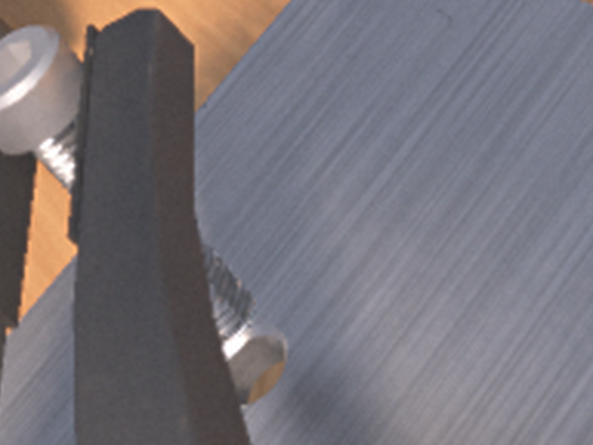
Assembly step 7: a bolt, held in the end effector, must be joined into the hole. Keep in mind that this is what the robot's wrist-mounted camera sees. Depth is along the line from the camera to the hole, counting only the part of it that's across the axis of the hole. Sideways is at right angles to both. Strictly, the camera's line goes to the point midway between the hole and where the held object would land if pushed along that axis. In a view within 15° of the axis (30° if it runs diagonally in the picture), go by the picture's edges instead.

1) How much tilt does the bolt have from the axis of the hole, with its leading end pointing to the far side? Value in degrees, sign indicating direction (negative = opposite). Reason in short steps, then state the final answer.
Leading end at (228, 319)
30 mm back along its center line: (25, 87)
If it were straight, that would be at (17, 103)
The difference has a component of 5.2 px to the far side
At about 6.27 px/mm, that's 5.2 / 6.27 = 0.8 mm
Its tail end leans asin(0.8 / 30) = 2° that way, so its leading end points to the near side
Answer: -2
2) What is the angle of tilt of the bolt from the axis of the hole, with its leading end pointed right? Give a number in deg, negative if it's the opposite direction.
-3
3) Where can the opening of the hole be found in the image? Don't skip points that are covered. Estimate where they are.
(249, 365)
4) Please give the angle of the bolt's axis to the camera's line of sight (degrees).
51 degrees
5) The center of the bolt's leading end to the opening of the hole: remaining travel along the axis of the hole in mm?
6.0 mm
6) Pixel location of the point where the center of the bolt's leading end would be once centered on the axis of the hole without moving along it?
(212, 327)
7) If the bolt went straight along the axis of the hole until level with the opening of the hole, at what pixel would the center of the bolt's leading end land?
(265, 357)
